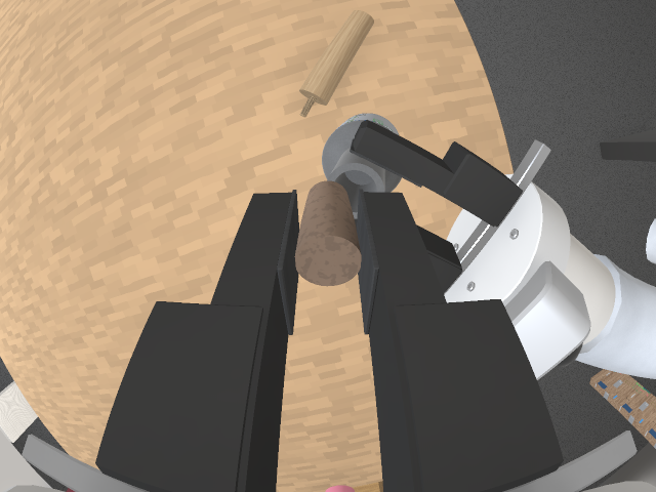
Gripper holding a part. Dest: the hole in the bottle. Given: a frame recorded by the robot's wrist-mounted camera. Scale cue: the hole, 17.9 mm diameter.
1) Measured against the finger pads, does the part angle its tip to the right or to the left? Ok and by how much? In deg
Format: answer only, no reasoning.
0 deg
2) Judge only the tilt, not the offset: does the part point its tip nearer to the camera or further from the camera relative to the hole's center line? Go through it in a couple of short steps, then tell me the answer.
Tip at (327, 199)
30 mm back along its center line: (328, 251)
If it were straight, that would be at (308, 238)
The difference has a component of 5.6 px further from the camera
At about 2.99 px/mm, that's 5.6 / 2.99 = 1.9 mm
Its back end leans asin(1.9 / 30) = 4° that way, so its tip points nearer to the camera
Answer: nearer
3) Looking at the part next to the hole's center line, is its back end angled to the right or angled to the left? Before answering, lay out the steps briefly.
Tip at (327, 199)
30 mm back along its center line: (328, 251)
If it were straight, that would be at (308, 238)
The difference has a component of 22.9 px to the right
At about 3.57 px/mm, that's 22.9 / 3.57 = 6.4 mm
Its back end leans asin(6.4 / 30) = 12° that way, so its tip points to the left
Answer: right
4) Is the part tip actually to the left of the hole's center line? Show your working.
Tip at (327, 199), hole at (354, 191)
Gap along the axis ≈ 10.3 mm
Pushed straight in, it lands at (332, 189)
Its miss has a component of 21.5 px to the left
Scale that way ≈ 2.53 px/mm
Offset = 21.5 / 2.53 = 8.5 mm
Answer: yes
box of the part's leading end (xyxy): [307, 180, 348, 216]
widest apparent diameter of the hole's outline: 45 px
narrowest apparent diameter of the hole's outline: 42 px
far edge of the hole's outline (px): (346, 210)
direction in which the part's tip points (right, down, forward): [0.00, -0.62, 0.78]
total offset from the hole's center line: 8.9 mm
